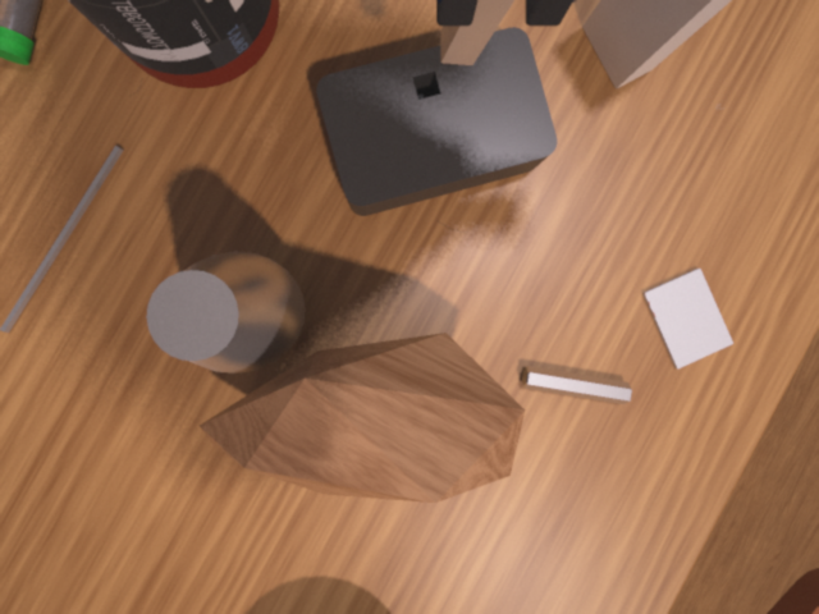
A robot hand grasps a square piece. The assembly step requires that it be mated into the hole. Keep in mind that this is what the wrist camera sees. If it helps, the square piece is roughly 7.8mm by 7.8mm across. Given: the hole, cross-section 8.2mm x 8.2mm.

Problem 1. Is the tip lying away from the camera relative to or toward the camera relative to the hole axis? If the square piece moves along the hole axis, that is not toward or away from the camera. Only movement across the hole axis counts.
toward
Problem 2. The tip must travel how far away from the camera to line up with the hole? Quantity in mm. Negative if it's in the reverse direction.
12.1
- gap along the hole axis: 53.6 mm
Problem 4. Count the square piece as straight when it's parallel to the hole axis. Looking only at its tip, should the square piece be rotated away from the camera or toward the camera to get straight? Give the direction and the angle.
Away from the camera, 3°
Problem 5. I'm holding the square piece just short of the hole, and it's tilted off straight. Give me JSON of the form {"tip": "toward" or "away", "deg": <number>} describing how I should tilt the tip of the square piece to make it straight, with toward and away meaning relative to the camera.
{"tip": "away", "deg": 3}
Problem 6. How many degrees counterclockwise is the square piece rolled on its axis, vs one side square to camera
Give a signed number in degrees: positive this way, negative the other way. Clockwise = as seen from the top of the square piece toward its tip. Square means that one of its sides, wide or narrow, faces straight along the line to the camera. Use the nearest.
28
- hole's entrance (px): (426, 85)
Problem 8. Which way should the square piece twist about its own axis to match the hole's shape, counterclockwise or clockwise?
counterclockwise
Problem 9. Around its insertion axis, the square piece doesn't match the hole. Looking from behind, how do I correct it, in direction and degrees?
Counter-clockwise by 15°
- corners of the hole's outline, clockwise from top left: (412, 77), (434, 71), (441, 94), (418, 100)
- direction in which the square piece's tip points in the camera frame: [-0.18, 0.04, 0.98]
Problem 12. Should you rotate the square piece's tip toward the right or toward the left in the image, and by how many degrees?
Toward the right, 8°
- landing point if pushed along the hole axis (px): (435, 123)
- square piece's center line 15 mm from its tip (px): (475, 14)
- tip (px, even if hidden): (456, 49)
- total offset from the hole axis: 13.5 mm
